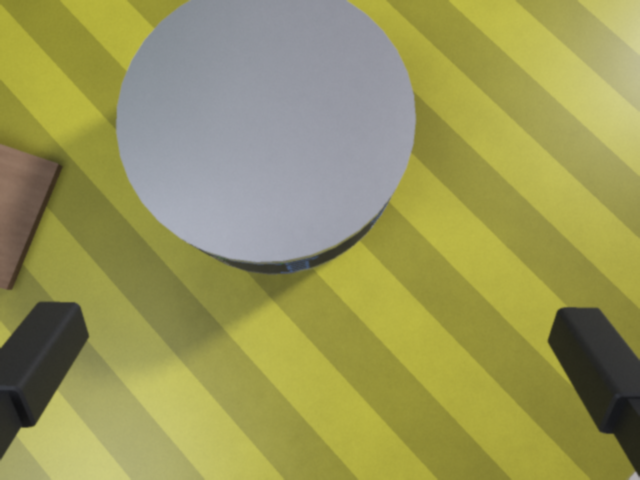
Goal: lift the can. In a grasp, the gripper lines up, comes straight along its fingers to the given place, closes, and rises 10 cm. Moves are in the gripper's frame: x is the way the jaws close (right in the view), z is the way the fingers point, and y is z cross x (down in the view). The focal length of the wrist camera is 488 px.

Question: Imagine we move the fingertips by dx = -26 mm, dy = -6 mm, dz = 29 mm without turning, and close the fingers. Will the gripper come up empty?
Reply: Yes

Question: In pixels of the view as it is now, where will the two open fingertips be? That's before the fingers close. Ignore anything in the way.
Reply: (29, 230) and (415, 234)

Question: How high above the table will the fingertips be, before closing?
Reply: 37 mm

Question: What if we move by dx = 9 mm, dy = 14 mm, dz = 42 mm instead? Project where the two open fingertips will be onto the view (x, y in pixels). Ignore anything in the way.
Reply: (180, 268) and (513, 272)

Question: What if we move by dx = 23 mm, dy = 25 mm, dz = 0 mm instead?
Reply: (201, 398) and (618, 402)

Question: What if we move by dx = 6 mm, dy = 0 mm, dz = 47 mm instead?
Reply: (169, 220) and (507, 224)

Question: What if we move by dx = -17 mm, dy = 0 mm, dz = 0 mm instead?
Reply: (8, 319) and (474, 324)

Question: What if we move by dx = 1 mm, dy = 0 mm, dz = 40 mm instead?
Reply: (146, 231) and (499, 235)
